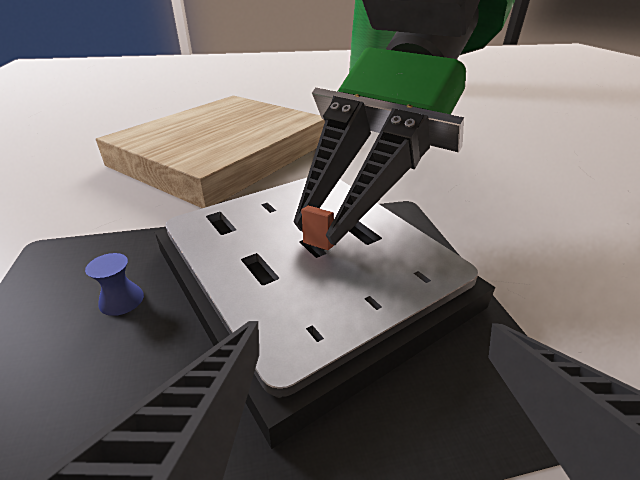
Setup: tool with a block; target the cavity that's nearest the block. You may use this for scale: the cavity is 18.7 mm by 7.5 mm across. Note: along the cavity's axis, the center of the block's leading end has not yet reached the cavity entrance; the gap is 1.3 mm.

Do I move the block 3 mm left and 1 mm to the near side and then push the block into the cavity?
No. Swing the block's top 7.2° to the near side, pivoting on its bottom. Twist it 21.0° clockwise, as seen from its top. Then make that move, and guide it straight in.
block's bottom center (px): (318, 244)
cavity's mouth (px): (312, 247)
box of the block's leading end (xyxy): [304, 238, 333, 250]
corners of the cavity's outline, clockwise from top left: (298, 241), (308, 237), (327, 253), (316, 258)
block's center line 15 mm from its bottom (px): (317, 221)
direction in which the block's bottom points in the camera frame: [0.02, 0.87, 0.49]
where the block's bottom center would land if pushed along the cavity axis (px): (318, 246)
